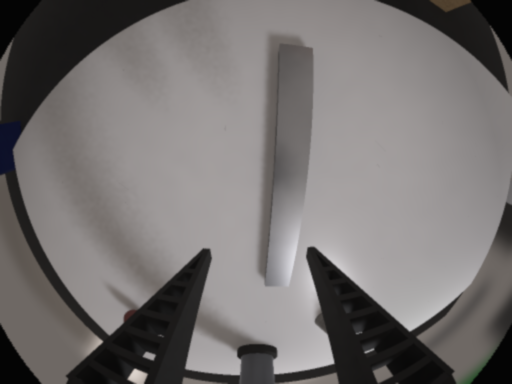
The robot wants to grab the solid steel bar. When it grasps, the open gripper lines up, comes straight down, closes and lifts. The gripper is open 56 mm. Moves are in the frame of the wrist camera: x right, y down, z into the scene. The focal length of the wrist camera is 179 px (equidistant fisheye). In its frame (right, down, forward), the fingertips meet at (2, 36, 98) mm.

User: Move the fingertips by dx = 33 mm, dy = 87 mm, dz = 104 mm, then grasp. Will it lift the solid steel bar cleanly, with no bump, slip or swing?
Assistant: No

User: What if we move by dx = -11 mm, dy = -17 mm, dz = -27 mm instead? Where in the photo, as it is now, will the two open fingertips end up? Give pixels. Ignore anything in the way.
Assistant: (171, 235) and (301, 236)

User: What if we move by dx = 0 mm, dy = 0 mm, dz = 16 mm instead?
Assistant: (216, 245) and (300, 244)

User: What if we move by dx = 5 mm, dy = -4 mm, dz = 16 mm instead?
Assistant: (223, 240) and (307, 238)

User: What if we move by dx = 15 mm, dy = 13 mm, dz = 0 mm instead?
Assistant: (237, 273) and (328, 268)

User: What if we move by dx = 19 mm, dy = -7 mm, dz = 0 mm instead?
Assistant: (243, 243) and (337, 239)

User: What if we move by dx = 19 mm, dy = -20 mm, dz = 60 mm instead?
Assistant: (247, 209) and (309, 208)

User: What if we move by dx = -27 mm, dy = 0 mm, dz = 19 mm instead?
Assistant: (182, 242) and (260, 244)
